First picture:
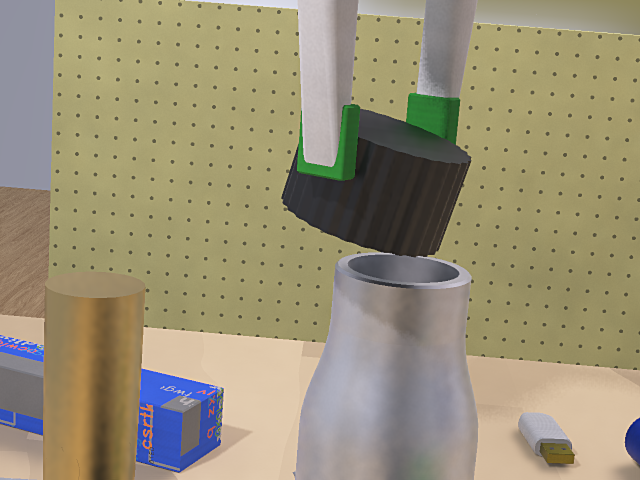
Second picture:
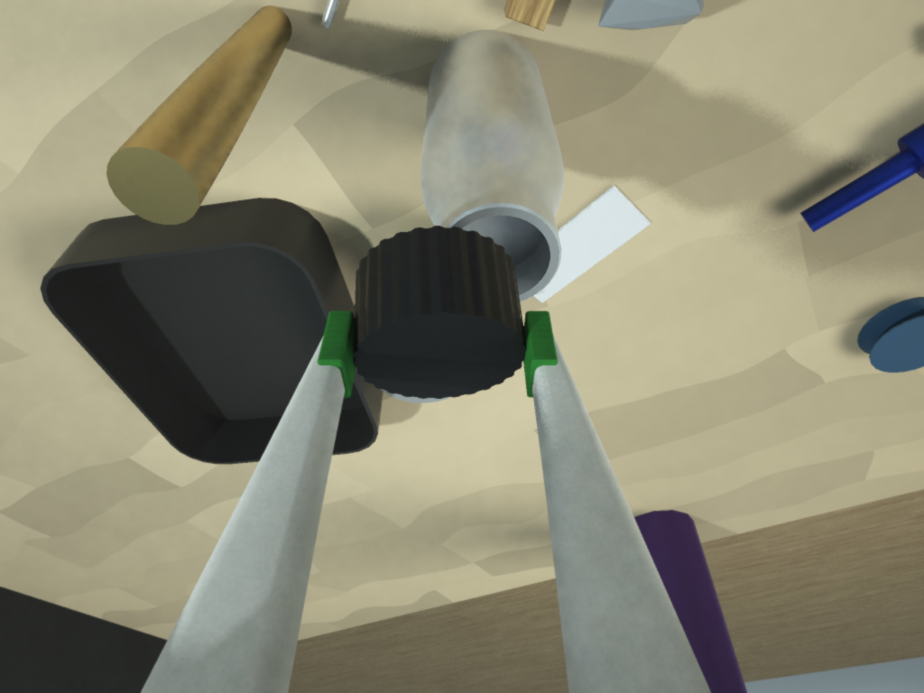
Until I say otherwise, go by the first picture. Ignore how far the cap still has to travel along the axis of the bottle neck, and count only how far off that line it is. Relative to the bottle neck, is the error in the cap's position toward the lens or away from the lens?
Toward the lens
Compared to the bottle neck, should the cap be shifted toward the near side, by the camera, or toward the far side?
Toward the far side, 12.9 mm.
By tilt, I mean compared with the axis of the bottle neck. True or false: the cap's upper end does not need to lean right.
true
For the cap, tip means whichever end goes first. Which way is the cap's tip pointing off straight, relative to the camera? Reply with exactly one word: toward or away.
away
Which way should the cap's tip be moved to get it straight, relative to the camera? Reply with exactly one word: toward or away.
toward
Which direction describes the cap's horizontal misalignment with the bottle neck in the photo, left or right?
Left
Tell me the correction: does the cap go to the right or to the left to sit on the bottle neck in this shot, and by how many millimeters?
To the right, 12.2 millimeters
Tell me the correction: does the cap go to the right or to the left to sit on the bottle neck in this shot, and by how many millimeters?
To the right, 12.2 millimeters
